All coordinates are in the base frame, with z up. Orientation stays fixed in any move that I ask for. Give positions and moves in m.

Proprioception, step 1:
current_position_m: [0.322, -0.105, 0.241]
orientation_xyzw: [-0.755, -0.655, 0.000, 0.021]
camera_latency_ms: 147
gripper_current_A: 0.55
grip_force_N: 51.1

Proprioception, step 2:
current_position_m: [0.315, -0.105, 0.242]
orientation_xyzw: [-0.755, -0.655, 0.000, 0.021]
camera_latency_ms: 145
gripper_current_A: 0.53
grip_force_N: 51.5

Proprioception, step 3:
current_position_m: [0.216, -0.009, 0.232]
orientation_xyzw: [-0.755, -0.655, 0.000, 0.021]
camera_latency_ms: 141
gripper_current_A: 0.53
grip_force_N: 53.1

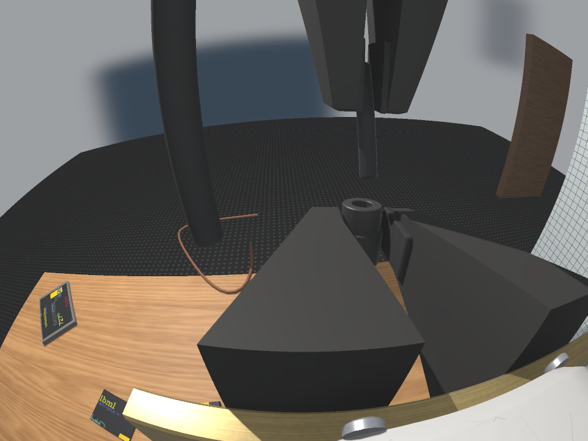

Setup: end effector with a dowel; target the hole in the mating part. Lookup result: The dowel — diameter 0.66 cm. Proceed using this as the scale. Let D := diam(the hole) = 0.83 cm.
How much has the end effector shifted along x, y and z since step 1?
[-0.106, 0.096, -0.009]
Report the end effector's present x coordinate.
0.216 m
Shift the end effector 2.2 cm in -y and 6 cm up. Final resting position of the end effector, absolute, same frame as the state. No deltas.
[0.216, -0.031, 0.292]
